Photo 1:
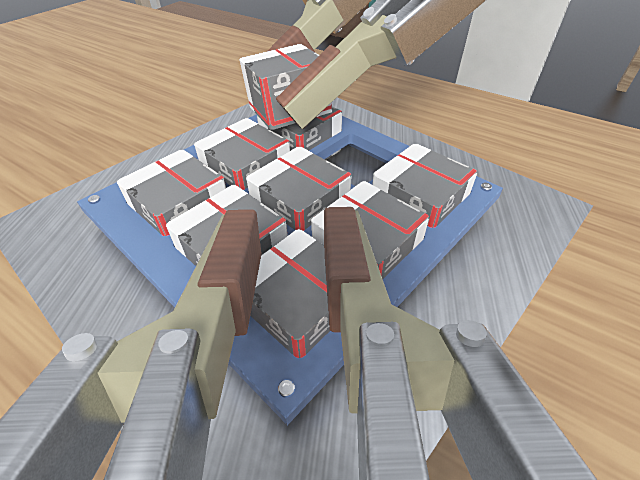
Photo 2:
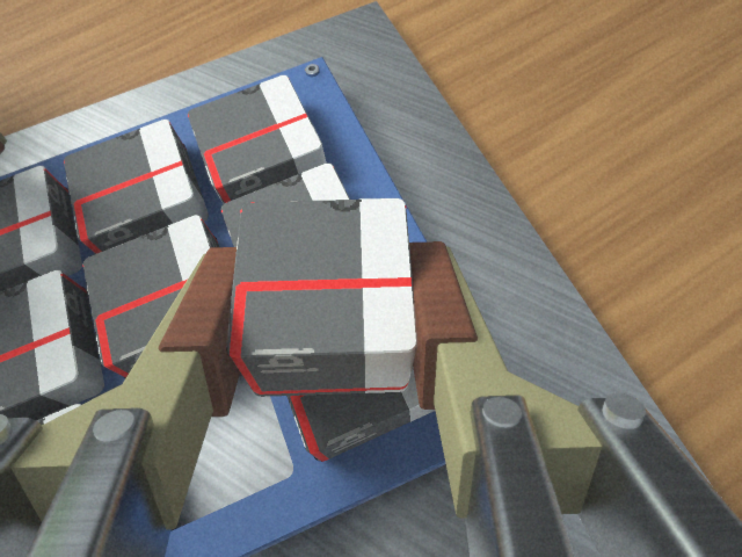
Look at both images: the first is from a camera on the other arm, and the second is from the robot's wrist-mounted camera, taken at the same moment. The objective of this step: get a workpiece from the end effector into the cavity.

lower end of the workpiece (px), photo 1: [289, 109]
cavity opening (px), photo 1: [355, 158]
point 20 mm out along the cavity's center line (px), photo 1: [357, 120]
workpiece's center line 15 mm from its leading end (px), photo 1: [285, 77]
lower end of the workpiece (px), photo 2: [330, 323]
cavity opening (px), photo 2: [208, 435]
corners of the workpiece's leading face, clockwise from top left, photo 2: [262, 262], [399, 258], [408, 392], [252, 397]
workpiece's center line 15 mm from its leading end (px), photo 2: [326, 291]
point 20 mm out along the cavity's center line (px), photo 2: [170, 418]
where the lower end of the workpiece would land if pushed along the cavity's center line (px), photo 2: [340, 346]
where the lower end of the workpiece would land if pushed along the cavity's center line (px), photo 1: [291, 137]
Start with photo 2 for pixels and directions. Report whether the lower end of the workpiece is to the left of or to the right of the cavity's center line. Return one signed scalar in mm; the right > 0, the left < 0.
30
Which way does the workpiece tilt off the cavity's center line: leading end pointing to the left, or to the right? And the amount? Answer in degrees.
left, 5 degrees
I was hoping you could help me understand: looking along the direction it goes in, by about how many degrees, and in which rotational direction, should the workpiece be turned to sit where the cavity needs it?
21° counterclockwise
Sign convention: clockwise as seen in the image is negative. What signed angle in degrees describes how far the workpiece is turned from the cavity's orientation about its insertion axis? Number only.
-21
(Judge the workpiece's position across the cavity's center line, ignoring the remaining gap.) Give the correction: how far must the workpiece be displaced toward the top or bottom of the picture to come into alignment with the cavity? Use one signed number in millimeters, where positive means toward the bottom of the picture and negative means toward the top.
+21 mm
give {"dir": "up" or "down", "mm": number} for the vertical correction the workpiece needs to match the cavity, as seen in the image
{"dir": "down", "mm": 21}
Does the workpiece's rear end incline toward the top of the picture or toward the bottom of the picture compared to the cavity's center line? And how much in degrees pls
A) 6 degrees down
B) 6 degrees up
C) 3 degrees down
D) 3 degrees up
D
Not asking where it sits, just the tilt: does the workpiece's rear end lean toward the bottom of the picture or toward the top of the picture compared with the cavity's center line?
up
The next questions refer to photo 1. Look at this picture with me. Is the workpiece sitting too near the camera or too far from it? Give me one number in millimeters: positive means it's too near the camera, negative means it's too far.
-19 mm
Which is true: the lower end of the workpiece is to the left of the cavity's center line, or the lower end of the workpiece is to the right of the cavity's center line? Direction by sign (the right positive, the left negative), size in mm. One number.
-31
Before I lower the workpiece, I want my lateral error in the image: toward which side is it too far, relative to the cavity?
The left.
